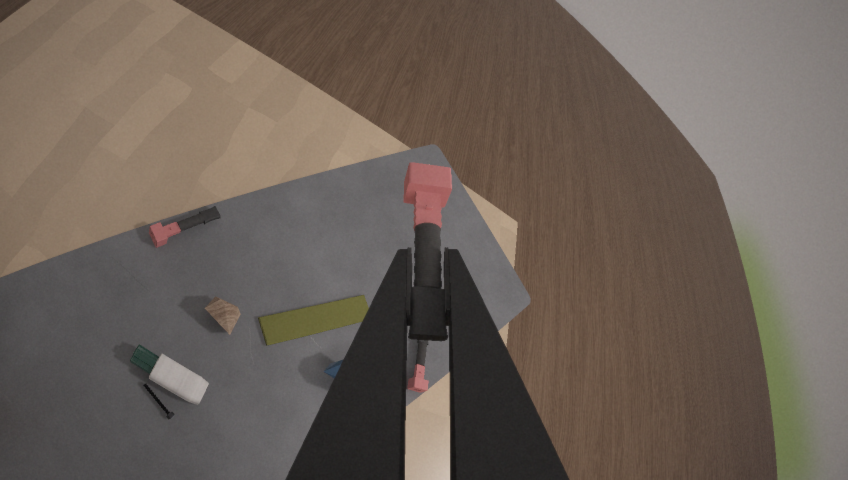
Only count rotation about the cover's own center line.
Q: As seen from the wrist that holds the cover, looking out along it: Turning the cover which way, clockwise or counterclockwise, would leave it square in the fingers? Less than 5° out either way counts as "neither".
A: Counterclockwise
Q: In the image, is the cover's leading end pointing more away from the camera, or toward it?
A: Away
